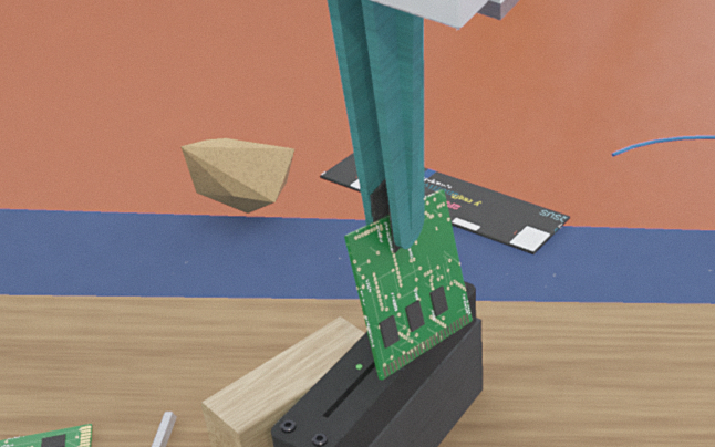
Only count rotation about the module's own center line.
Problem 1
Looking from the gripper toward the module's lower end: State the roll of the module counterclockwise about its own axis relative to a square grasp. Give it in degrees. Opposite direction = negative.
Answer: -9
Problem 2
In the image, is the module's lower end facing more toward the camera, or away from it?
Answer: Away
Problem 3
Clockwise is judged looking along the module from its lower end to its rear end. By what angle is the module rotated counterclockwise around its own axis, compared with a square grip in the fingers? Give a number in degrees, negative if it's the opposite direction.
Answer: 9
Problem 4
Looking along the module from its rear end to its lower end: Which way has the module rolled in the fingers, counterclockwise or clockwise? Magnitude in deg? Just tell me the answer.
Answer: 9° clockwise
